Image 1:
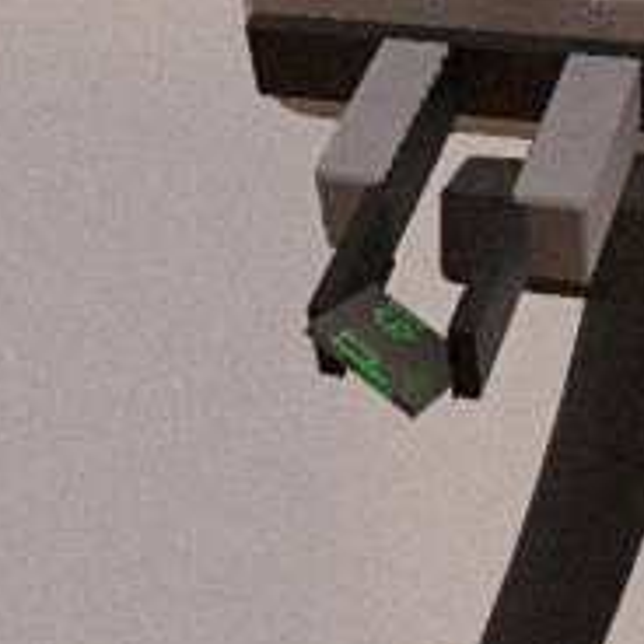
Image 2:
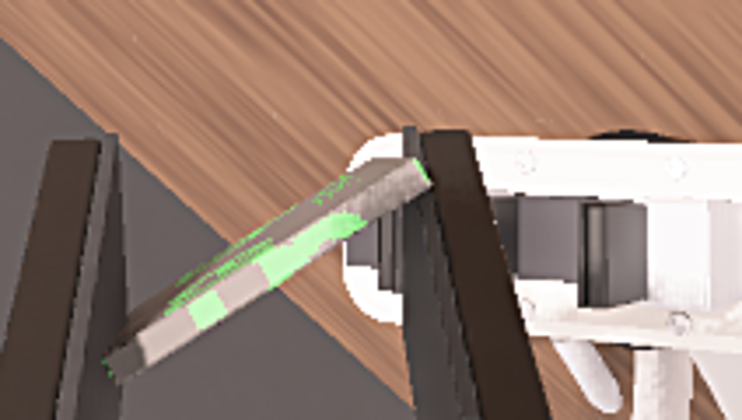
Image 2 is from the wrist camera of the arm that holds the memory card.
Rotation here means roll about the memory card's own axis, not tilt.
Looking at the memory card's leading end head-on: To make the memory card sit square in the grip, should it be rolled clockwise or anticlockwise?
anticlockwise
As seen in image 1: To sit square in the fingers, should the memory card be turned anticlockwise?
yes
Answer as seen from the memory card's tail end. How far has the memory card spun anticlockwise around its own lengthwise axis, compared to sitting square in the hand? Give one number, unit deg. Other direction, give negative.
30
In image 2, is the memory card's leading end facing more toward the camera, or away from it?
away
